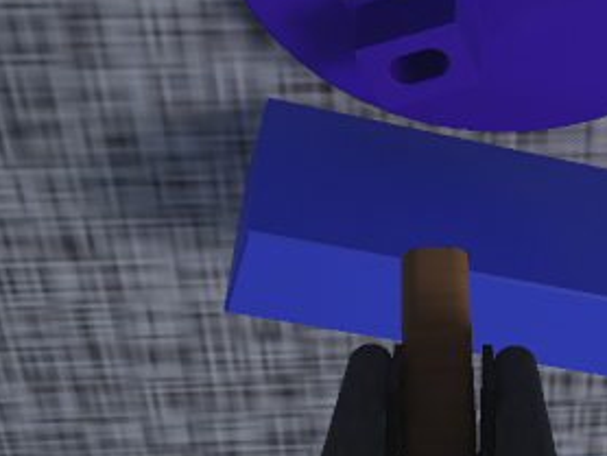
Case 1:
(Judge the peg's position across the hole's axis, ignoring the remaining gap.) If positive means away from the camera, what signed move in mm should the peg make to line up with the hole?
+1.7 mm
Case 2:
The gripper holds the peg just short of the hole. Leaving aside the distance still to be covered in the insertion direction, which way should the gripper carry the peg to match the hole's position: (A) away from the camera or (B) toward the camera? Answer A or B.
A
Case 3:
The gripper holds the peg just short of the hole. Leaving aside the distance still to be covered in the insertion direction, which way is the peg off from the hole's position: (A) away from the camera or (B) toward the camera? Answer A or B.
B
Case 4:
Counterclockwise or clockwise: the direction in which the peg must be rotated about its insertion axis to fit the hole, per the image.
counterclockwise
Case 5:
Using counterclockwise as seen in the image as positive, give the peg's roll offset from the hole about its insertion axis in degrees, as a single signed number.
-21
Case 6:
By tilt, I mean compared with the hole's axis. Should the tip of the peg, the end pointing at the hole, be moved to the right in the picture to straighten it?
Yes
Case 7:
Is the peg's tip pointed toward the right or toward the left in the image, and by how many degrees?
Toward the left, 2°
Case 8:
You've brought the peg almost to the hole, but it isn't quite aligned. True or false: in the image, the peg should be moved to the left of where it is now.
True
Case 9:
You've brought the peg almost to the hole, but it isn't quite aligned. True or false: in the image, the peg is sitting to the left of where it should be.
False
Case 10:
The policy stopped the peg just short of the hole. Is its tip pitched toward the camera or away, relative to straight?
Its tip is pitched toward the camera.
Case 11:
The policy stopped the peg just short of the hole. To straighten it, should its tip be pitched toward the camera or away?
Its tip should be pitched away from the camera.
